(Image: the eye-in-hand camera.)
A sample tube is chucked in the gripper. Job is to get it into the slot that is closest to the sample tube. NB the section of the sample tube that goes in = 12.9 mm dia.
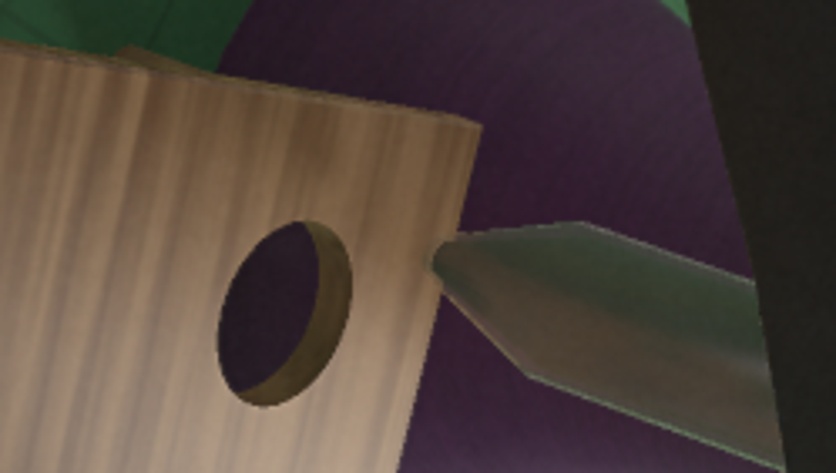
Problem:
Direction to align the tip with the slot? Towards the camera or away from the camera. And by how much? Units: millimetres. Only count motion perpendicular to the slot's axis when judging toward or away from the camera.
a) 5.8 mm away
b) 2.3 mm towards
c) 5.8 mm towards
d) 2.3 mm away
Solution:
c
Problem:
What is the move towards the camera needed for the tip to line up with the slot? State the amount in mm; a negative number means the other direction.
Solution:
5.8
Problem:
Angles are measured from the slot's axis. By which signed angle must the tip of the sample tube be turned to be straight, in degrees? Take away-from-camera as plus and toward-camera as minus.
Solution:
+4°
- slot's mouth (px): (287, 314)
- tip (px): (433, 255)
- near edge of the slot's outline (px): (226, 293)
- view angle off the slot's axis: 53°
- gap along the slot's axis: 6.5 mm
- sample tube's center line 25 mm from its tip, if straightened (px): (699, 355)
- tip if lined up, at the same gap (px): (354, 341)
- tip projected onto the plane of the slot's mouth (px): (367, 230)
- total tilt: 4°
